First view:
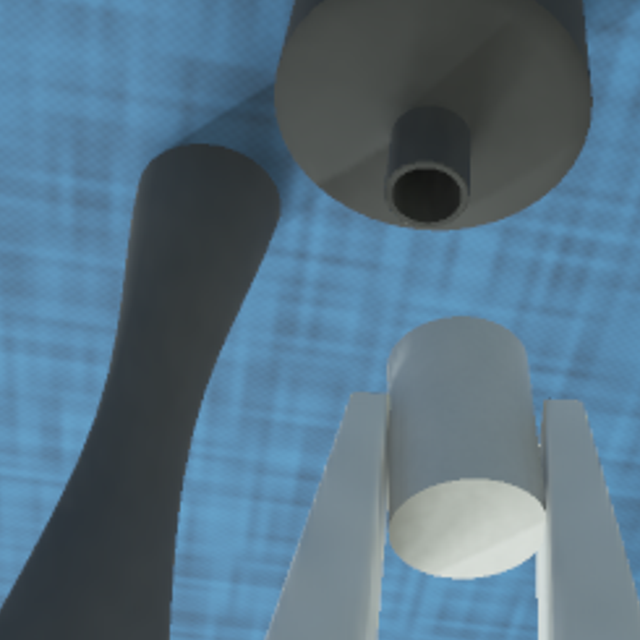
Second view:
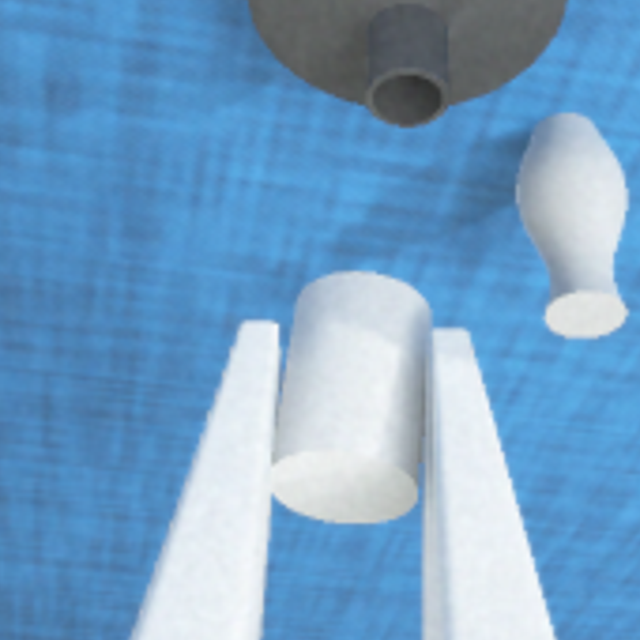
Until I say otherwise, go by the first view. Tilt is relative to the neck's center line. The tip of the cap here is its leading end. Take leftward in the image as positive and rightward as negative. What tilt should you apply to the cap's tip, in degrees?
-4°

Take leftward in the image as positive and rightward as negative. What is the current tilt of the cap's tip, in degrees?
4°

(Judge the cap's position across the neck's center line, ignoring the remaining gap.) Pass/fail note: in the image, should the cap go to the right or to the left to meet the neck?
To the left

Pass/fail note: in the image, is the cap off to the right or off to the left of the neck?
Off to the right

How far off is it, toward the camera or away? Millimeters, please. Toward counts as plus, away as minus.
+2.0 mm

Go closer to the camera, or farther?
Farther.
